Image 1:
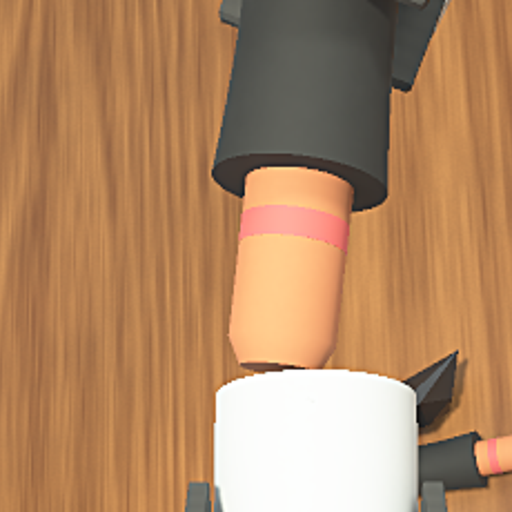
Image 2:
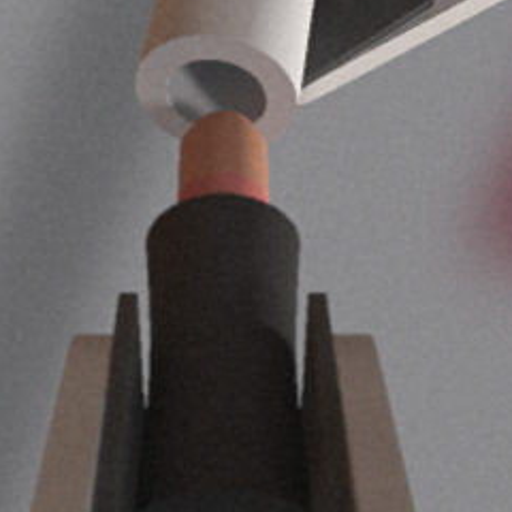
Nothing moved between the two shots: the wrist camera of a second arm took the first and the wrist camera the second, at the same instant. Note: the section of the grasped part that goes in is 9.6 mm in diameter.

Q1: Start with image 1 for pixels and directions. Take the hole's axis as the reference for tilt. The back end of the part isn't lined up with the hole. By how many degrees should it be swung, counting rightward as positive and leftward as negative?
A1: -6°

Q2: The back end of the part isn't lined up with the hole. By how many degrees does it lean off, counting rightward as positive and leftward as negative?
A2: +6°

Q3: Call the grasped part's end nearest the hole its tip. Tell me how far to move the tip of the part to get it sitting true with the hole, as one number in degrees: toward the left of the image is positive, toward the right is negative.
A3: -6°

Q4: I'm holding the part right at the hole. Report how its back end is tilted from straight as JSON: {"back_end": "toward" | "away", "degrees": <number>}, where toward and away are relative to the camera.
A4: {"back_end": "toward", "degrees": 8}

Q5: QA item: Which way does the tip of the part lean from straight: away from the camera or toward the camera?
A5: The tip leans 8° away from the camera.

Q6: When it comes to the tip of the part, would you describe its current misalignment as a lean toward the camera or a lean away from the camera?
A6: Away

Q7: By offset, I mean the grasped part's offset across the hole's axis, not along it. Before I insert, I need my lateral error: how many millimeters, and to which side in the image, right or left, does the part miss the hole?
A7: 3.3 mm, left

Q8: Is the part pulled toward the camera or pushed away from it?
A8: pulled

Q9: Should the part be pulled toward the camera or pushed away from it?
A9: pushed
